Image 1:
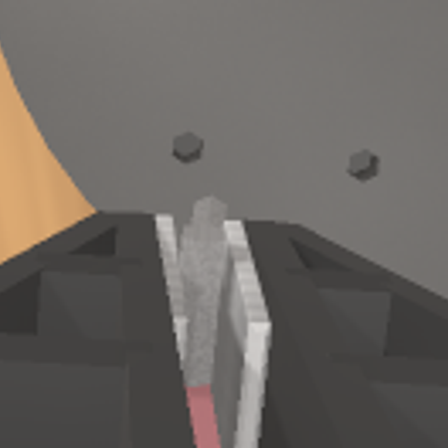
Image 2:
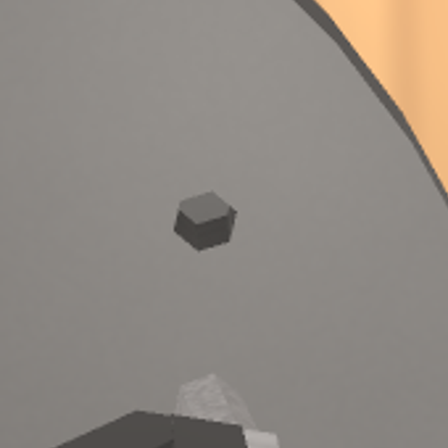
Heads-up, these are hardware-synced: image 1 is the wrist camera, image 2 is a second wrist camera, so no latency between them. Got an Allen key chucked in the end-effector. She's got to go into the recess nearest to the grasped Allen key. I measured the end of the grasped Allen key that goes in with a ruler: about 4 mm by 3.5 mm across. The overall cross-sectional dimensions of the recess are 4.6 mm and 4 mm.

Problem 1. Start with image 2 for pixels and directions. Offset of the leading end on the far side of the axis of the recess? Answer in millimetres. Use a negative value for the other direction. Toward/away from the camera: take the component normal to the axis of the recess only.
-0.5
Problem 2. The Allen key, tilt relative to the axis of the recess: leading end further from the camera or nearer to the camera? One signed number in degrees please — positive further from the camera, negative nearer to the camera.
5
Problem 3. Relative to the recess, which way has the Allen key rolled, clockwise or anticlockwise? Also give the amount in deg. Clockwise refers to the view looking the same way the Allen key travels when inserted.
Anticlockwise, 2°
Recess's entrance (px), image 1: (187,147)
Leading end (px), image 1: (210,211)
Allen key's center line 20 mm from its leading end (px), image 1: (200,293)
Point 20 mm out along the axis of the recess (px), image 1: (199,188)
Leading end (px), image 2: (206,404)
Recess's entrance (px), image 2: (205,221)
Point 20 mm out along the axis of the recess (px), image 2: (212,349)
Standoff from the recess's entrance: 28.1 mm
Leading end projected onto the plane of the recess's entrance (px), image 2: (196,214)
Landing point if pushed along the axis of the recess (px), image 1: (192,151)
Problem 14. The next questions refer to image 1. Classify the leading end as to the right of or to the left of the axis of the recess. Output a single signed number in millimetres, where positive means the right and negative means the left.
0.6
